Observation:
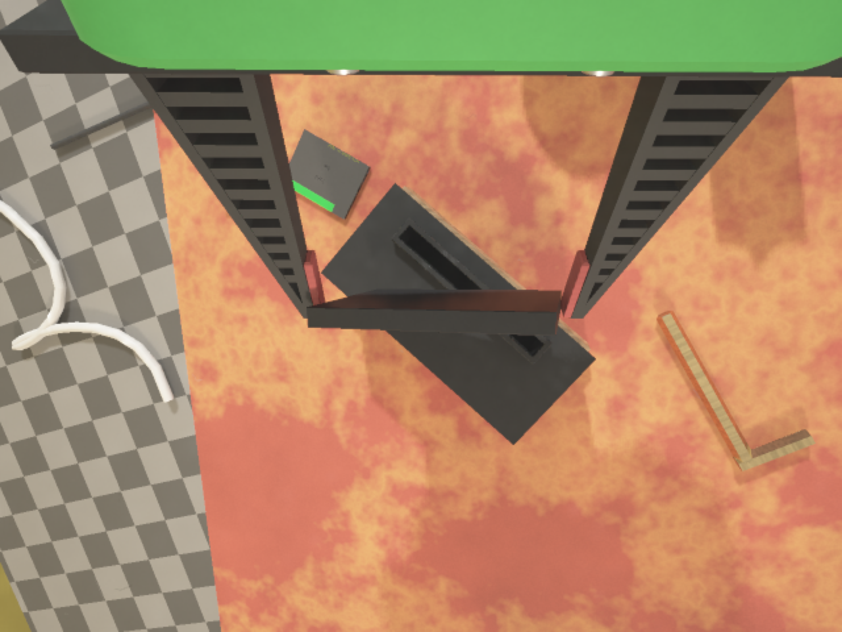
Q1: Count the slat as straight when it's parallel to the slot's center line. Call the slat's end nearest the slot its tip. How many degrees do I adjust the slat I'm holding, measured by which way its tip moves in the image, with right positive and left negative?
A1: -11°
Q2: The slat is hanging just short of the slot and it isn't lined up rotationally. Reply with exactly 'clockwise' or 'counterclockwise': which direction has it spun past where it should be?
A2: counterclockwise
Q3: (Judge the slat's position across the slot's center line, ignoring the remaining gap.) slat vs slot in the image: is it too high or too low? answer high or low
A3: low
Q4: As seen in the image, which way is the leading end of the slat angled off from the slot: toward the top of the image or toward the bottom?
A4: top
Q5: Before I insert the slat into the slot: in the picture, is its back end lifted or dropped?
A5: Dropped
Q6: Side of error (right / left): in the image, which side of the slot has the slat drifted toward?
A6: Left
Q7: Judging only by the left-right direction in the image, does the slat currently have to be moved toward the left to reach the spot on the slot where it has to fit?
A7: No
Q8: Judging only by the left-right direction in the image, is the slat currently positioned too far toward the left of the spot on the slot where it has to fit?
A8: Yes
